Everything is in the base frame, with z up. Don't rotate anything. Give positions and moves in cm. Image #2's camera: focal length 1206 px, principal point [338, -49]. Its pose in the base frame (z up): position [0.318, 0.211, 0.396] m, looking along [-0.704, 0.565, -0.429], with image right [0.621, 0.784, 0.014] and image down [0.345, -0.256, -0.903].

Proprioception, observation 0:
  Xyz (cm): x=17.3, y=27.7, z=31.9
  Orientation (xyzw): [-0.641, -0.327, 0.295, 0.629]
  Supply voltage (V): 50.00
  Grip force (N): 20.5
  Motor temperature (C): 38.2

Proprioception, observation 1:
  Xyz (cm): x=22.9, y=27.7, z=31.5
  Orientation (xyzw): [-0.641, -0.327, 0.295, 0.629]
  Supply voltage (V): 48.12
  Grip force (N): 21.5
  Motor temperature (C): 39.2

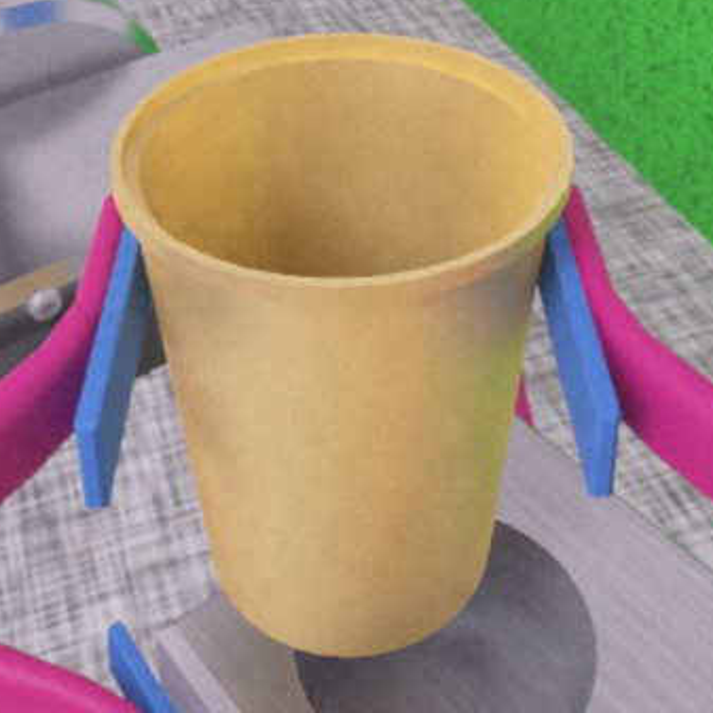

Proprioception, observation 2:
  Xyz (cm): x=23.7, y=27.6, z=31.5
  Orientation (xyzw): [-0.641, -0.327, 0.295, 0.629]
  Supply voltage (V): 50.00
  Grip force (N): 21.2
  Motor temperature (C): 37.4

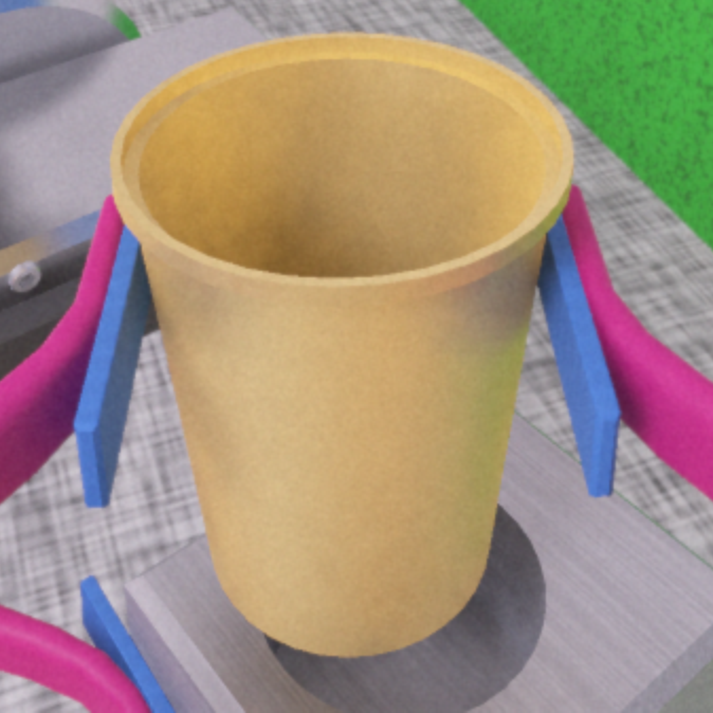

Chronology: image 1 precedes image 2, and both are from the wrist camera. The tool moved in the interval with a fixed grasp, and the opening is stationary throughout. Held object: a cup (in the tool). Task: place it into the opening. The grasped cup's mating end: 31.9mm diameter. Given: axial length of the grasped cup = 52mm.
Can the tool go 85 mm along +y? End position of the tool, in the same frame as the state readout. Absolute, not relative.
x=23.7, y=36.1, z=31.5
